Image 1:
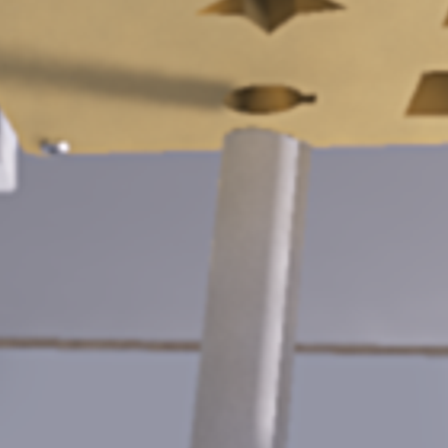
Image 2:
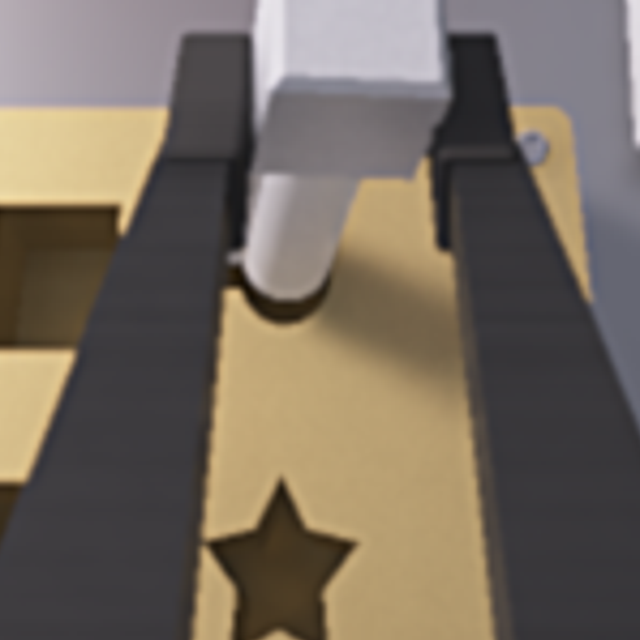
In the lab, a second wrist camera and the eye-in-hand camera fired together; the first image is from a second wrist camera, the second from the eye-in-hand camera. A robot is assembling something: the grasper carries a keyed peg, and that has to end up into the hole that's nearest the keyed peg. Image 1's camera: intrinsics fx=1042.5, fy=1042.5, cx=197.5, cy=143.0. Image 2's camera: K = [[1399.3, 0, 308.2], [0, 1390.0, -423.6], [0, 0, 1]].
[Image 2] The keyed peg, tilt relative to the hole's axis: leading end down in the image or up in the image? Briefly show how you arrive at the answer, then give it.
Leading end at x=286, y=253
50 mm back along its center line: x=332, y=96
If it were straight, that would be at x=263, y=124
The difference has a component of 28.9 px up in the image
At about 10.57 px/mm, that's 28.9 / 10.57 = 2.7 mm
Its tail end leans asin(2.7 / 50) = 3° that way, so its leading end points down in the image
Answer: Down

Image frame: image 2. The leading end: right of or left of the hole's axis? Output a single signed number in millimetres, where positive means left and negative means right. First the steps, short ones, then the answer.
Leading end at x=286, y=253, hole at x=284, y=274
Gap along the axis ≈ 5.2 mm
Pushed straight in, it lands at x=288, y=263
Its miss has a component of 3.8 px right
Scale that way ≈ 7.95 px/mm
Offset = 3.8 / 7.95 = 0.5 mm
Answer: -0.5

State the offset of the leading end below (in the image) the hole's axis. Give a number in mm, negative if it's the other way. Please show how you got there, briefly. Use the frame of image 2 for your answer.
Leading end at x=286, y=253, hole at x=284, y=274
Gap along the axis ≈ 5.2 mm
Pushed straight in, it lands at x=288, y=263
Its miss has a component of 10.9 px up in the image
Scale that way ≈ 8.63 px/mm
Offset = 10.9 / 8.63 = 1.3 mm
Answer: -1.3

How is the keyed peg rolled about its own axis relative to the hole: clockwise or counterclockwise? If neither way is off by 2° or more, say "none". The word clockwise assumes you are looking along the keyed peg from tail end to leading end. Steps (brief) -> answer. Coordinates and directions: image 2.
Across its leading end, its midline runs from x=240, y=251 to x=332, y=255
Matched to the hole, that would run from x=240, y=251 to x=332, y=255
So it's rolled about 0°
Answer: none
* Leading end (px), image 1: x=261, y=137
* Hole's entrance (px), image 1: x=263, y=100
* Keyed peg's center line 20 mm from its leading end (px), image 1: x=247, y=276
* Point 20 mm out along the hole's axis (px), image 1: x=269, y=236
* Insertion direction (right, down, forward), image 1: [-0.02, -0.94, 0.34]
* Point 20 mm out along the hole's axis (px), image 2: x=276, y=233
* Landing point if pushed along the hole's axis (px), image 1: x=259, y=103

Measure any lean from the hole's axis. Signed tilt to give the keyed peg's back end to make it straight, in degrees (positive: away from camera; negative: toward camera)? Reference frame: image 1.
-3°

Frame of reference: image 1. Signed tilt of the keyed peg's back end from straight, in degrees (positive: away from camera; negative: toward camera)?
+3°

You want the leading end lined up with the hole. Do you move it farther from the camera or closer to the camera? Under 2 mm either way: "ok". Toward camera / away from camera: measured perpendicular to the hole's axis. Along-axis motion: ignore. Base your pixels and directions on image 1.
ok
